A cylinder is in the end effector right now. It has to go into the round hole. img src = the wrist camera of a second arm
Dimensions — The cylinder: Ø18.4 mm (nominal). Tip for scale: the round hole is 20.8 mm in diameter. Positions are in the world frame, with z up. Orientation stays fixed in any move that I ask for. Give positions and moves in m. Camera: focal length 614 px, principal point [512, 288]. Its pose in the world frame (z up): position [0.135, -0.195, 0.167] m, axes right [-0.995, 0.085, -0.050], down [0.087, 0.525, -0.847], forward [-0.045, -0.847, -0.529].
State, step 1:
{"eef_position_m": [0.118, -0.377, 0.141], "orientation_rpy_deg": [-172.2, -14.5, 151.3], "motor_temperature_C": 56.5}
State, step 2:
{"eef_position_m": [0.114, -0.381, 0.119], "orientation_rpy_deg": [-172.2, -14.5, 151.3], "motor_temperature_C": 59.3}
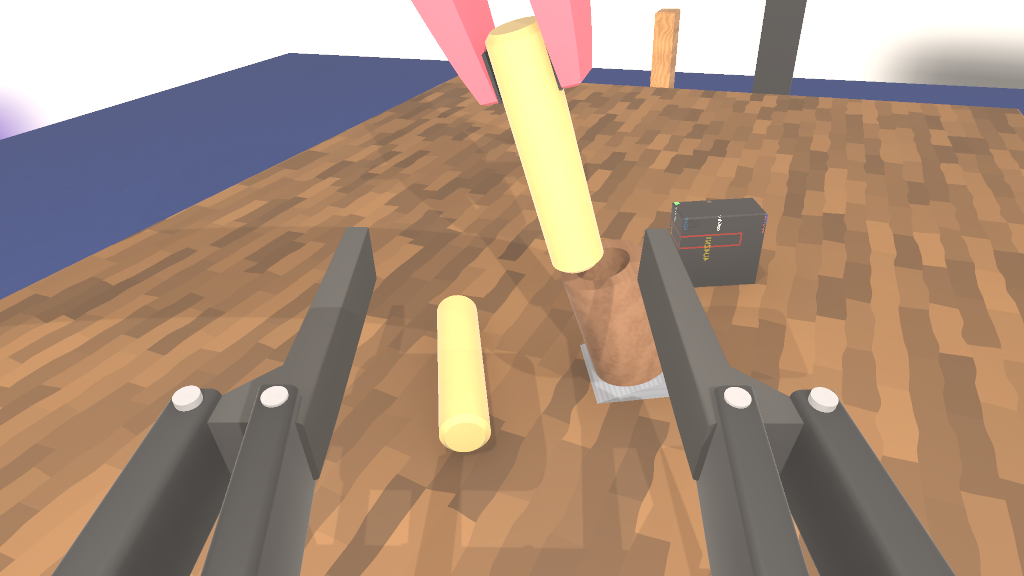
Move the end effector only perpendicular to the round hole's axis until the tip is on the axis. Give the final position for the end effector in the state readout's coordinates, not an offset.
[0.106, -0.390, 0.121]
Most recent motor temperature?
59.3 C
